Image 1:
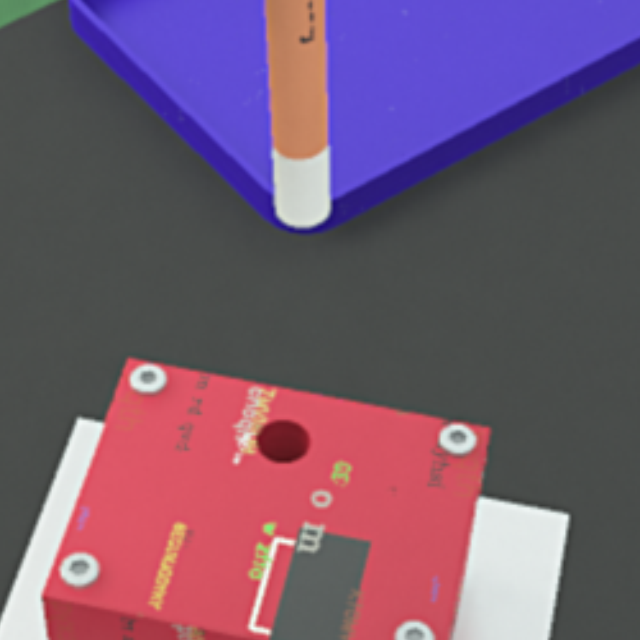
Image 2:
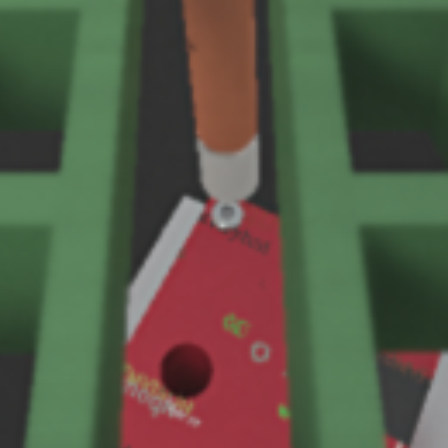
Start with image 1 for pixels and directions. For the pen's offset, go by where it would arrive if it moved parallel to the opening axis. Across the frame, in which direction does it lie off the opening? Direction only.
right
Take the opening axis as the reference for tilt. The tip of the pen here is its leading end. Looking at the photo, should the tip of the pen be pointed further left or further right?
It should be pointed further left.
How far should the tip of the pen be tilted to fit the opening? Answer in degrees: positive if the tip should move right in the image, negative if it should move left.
-3.3°
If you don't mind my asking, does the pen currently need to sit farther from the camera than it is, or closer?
farther
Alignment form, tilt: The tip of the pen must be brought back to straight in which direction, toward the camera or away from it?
The tip must be brought back 2.0° away from the camera.
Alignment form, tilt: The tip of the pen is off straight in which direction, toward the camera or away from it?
The tip is off straight by 2.0° toward the camera.
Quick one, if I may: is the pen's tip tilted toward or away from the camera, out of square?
Toward
